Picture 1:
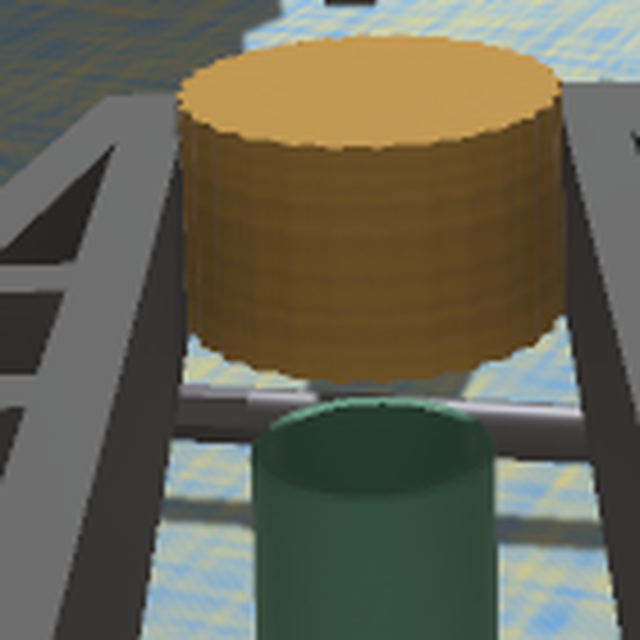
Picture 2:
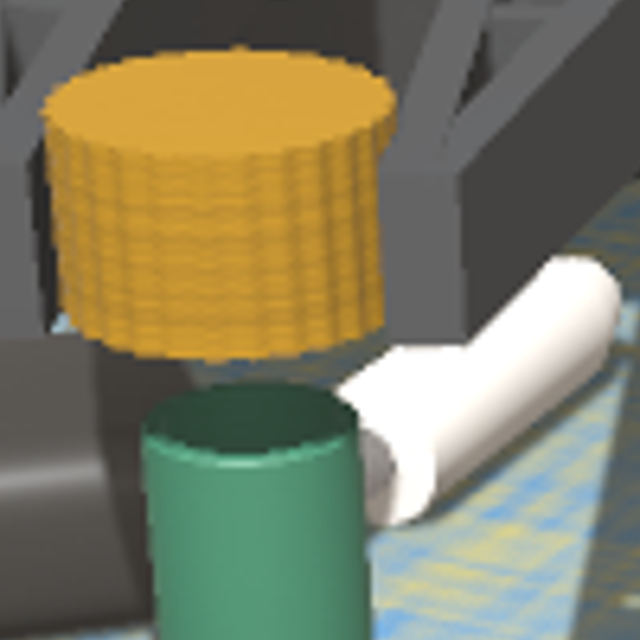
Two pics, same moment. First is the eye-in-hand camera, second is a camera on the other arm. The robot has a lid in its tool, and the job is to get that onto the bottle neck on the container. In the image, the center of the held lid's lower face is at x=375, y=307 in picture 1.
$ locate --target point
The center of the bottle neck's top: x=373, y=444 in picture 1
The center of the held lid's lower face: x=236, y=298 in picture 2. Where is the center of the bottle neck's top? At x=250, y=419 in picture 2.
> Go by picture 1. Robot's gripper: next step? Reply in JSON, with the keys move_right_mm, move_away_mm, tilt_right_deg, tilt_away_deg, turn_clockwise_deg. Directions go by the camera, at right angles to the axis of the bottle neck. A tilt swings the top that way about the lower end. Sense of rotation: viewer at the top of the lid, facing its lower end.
{"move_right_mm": -0.3, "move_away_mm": 0.0, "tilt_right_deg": 0, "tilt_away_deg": 0, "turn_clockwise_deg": 0}
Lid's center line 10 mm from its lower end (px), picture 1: x=370, y=117
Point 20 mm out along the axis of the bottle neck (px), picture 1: x=363, y=66
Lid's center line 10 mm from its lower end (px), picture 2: x=222, y=128
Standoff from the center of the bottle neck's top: 7.4 mm
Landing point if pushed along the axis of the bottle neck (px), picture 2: x=245, y=419
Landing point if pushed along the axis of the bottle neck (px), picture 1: x=378, y=444
